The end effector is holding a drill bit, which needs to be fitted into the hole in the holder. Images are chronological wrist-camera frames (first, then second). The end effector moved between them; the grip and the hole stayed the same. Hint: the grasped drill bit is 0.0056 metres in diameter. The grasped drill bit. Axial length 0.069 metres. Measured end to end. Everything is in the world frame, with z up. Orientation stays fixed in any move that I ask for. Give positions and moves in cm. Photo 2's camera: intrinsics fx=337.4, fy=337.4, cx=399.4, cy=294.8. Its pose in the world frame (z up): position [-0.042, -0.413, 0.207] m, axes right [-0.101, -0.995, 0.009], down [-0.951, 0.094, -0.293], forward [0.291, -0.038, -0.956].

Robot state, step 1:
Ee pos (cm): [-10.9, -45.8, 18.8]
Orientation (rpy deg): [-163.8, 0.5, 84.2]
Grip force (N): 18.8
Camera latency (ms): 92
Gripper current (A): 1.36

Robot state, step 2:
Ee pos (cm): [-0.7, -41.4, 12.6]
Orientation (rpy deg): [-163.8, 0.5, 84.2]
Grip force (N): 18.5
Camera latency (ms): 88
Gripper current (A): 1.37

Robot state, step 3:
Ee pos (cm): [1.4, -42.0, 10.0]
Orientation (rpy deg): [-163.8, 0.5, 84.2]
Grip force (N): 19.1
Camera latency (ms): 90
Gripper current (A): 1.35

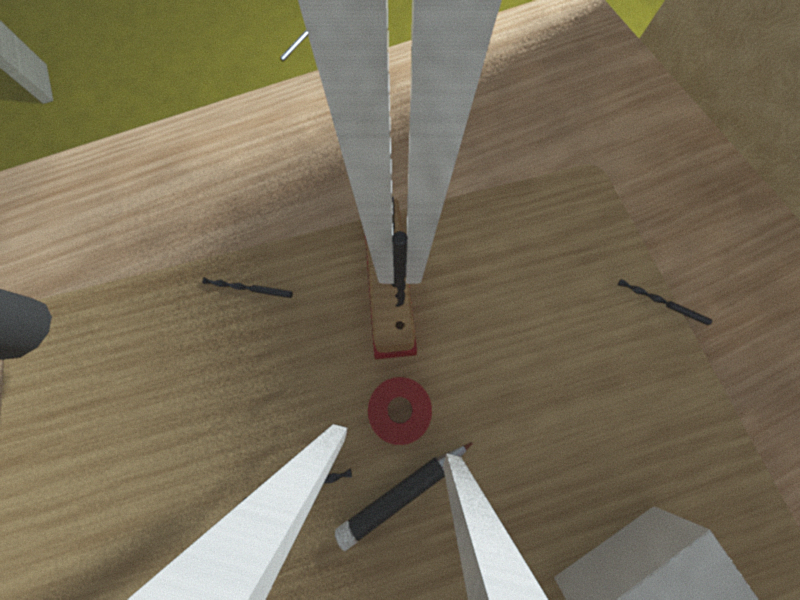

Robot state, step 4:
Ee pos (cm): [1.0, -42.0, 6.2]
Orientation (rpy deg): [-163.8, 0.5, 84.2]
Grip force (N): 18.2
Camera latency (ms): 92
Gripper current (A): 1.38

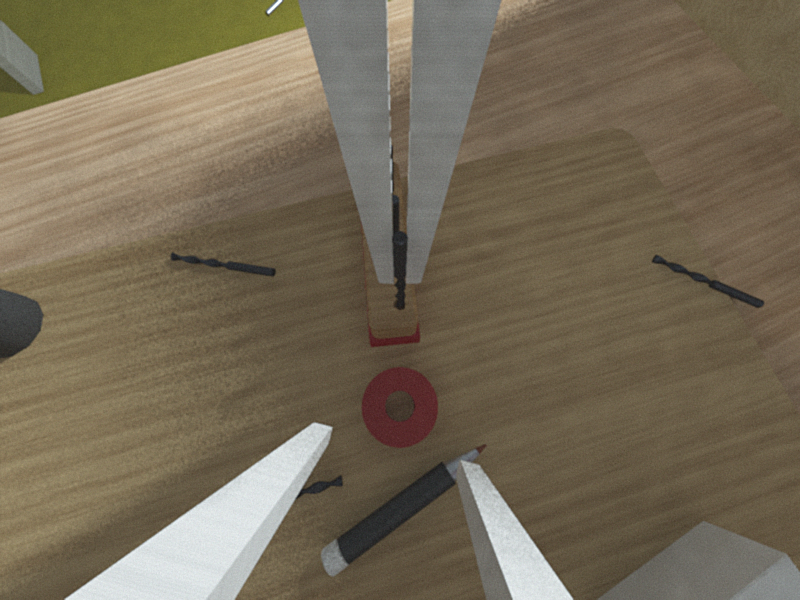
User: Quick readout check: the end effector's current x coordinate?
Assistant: 1.0 cm
